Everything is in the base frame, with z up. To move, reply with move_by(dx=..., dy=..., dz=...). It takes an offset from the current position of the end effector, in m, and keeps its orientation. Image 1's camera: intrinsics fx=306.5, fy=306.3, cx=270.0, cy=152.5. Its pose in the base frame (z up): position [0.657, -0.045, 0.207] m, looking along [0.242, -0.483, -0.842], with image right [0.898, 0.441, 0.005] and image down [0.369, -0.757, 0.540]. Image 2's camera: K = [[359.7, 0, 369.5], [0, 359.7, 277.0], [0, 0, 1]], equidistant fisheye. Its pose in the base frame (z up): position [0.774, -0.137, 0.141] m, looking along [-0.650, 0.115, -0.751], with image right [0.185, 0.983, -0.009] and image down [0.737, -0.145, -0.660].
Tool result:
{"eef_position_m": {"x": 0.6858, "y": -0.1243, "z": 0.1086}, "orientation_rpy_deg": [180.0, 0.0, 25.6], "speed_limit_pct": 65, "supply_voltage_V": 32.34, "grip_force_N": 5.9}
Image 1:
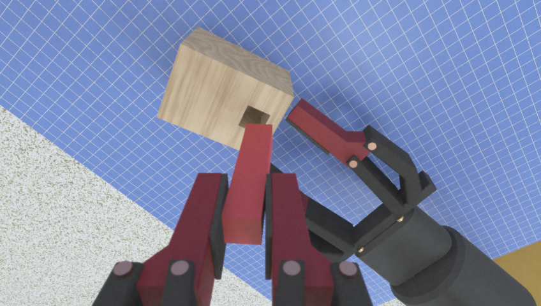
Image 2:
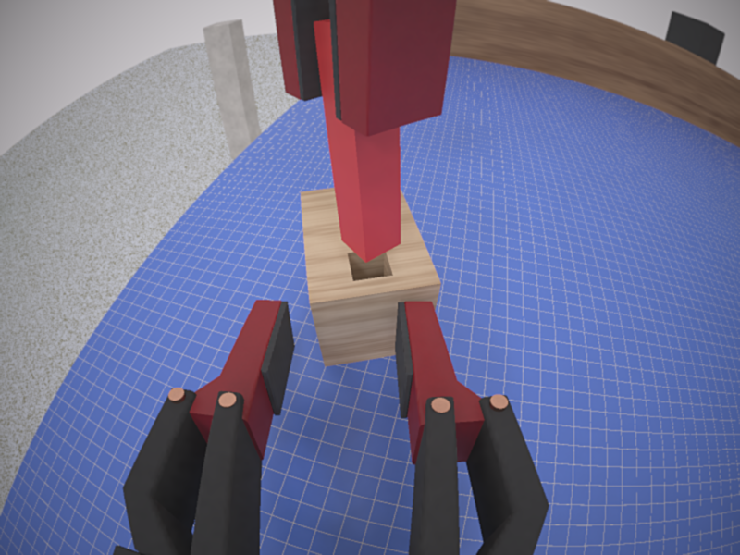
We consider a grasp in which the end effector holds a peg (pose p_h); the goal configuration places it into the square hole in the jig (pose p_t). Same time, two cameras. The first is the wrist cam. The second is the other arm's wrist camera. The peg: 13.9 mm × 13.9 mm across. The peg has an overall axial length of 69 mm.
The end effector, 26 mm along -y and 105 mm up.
move_by(dx=0.0000, dy=-0.0260, dz=0.1050)

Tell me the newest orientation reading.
[180.0, 0.0, 25.6]
